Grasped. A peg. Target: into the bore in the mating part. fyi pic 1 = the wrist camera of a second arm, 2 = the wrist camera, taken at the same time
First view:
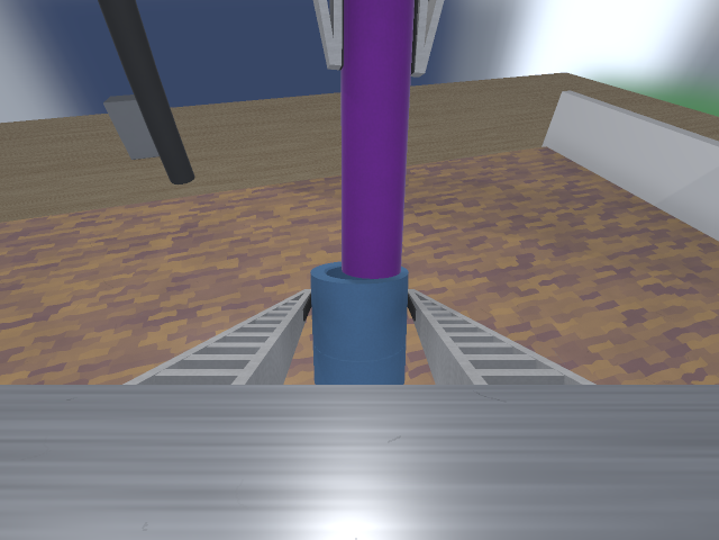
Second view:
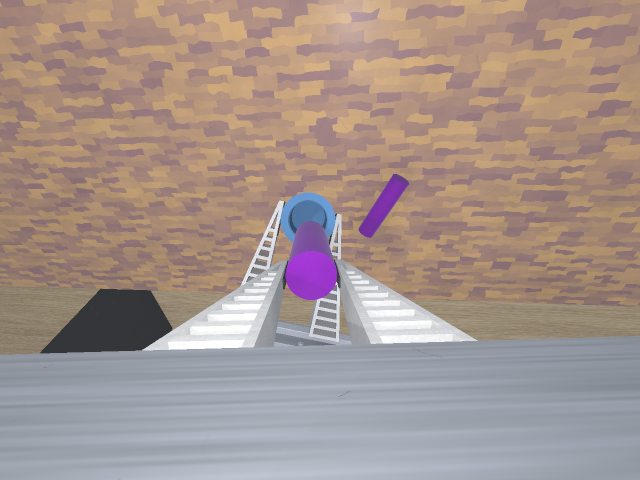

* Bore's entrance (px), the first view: (359, 270)
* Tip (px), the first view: (371, 269)
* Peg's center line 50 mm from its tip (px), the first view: (374, 142)
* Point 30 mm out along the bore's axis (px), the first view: (359, 203)
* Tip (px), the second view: (310, 236)
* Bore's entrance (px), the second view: (308, 220)
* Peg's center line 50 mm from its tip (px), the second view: (311, 251)
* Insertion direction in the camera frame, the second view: [-0.03, -0.16, 0.99]
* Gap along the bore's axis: 0.33 cm
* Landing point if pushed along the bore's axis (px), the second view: (310, 235)
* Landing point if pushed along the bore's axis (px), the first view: (371, 277)

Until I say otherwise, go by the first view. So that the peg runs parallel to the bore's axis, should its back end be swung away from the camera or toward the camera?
Away

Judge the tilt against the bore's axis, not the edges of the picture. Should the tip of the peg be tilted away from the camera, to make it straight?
No

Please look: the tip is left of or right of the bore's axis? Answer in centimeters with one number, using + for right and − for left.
0.52

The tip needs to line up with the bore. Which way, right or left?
Left

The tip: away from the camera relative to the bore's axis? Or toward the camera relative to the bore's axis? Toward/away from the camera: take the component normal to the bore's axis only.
Toward

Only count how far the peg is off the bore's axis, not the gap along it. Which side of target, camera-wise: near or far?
Near.

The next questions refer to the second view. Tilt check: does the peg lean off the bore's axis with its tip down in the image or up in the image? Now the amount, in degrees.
Up, 3°

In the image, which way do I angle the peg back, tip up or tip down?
Tip down
